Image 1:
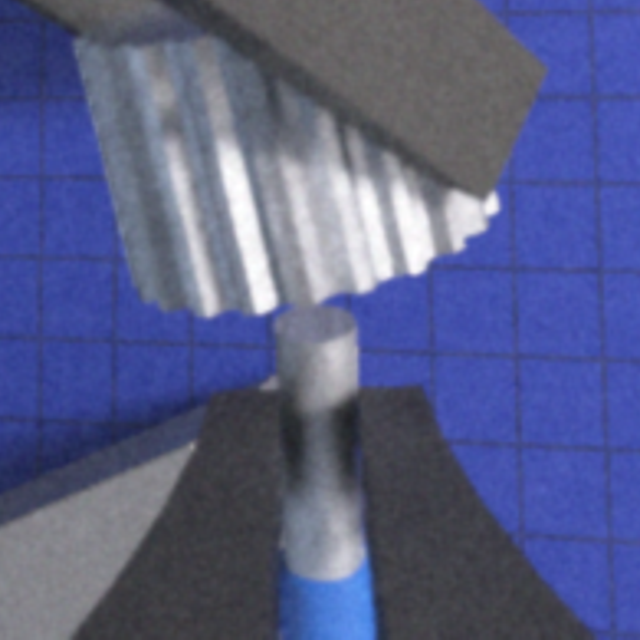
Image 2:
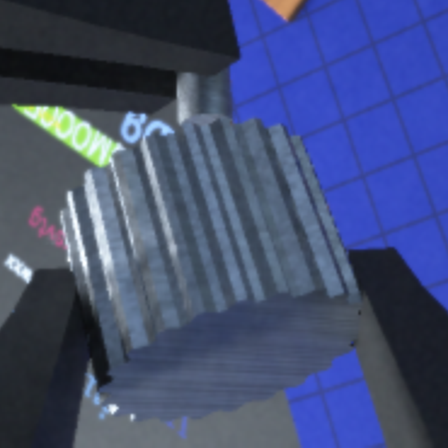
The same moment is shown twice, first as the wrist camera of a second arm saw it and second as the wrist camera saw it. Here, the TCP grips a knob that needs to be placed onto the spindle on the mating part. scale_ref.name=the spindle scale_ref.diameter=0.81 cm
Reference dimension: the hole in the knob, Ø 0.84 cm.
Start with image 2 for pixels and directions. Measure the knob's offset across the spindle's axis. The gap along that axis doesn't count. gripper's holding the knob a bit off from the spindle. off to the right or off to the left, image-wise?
to the left
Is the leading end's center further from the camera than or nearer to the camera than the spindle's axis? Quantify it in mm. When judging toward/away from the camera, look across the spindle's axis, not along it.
nearer, 3 mm
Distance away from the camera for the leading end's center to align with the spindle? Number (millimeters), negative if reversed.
3
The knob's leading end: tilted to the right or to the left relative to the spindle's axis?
left
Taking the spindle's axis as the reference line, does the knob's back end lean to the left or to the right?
right
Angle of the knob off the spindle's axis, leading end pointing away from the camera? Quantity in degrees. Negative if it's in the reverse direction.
4
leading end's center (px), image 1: (315, 238)
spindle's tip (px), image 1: (315, 323)
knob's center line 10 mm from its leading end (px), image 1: (290, 137)
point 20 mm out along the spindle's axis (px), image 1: (307, 131)
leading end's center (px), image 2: (186, 191)
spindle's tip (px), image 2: (206, 126)
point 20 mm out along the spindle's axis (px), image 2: (215, 261)
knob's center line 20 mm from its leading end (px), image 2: (227, 329)
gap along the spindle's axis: 11 mm
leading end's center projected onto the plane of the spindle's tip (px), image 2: (182, 119)
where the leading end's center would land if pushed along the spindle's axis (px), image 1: (319, 344)
